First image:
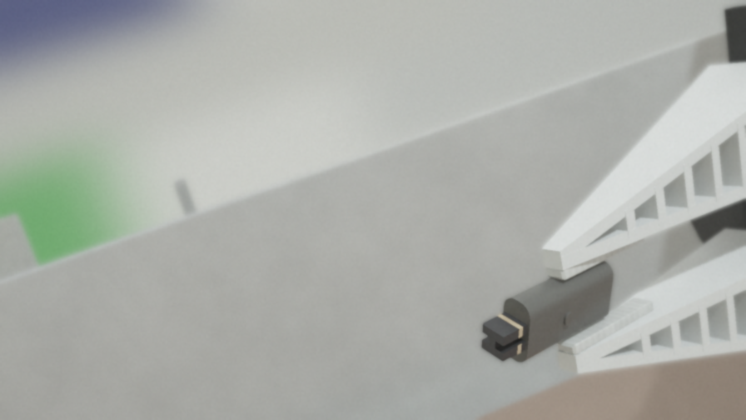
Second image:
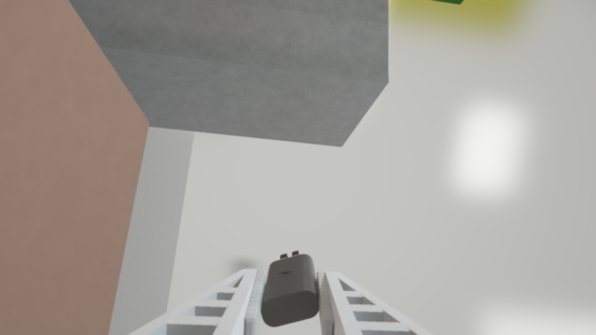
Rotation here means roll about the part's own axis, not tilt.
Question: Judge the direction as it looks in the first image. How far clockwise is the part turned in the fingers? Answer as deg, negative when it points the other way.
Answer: 17
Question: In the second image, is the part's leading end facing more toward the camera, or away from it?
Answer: Away
